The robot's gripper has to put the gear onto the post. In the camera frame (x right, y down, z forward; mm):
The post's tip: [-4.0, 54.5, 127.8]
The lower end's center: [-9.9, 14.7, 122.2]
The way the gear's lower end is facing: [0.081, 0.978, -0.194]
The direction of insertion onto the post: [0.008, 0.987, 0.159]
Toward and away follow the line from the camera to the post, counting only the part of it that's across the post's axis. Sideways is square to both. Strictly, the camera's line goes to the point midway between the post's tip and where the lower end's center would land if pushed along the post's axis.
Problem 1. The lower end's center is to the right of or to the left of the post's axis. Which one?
Left
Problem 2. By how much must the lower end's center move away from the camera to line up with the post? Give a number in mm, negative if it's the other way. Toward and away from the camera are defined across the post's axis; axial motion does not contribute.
-1.1
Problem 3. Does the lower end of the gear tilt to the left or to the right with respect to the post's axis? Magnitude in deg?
Right, 3°
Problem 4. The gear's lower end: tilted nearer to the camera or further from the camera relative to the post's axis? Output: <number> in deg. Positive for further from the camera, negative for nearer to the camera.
-21
